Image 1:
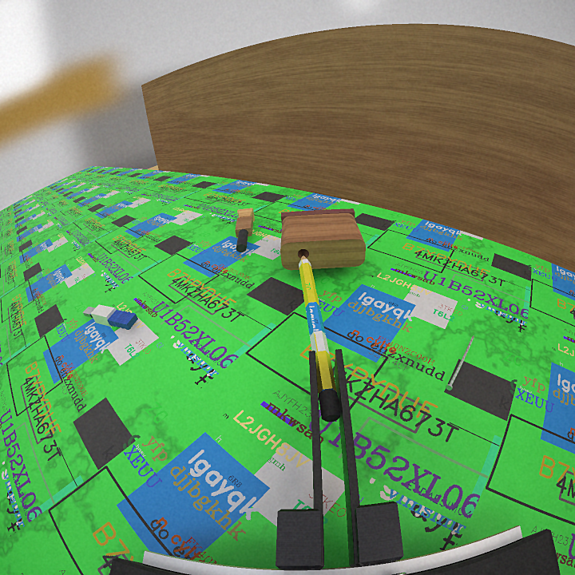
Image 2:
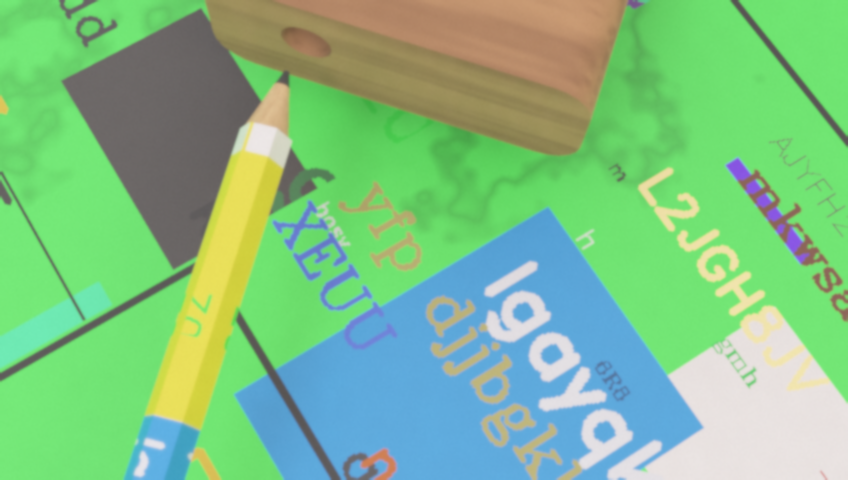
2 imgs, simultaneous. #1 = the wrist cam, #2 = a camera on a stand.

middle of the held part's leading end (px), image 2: (286, 71)
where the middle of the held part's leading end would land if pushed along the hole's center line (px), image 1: (302, 250)
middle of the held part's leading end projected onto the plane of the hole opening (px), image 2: (303, 32)
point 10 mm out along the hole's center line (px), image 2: (284, 94)
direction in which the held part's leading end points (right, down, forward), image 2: [0.25, -0.92, 0.32]
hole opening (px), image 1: (303, 254)
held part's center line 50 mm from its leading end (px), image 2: (189, 370)
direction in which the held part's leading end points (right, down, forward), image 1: [-0.04, -0.60, 0.80]
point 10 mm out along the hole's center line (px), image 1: (303, 261)
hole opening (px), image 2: (306, 42)
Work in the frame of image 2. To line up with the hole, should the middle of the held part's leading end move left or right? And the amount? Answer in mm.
right, 1.1 mm
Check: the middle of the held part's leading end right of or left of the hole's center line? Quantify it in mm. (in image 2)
left, 1.1 mm
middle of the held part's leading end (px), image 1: (302, 255)
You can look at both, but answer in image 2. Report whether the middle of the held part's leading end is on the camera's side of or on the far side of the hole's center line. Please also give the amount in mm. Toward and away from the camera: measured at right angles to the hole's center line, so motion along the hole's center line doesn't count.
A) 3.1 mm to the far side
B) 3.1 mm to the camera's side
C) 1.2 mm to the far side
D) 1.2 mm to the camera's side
B
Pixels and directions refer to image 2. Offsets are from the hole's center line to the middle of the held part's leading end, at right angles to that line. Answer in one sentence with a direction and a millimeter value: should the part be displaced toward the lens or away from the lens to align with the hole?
It should be displaced 3.1 mm away from the lens.
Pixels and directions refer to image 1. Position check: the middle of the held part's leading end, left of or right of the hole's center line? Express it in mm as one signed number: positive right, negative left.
-0.4
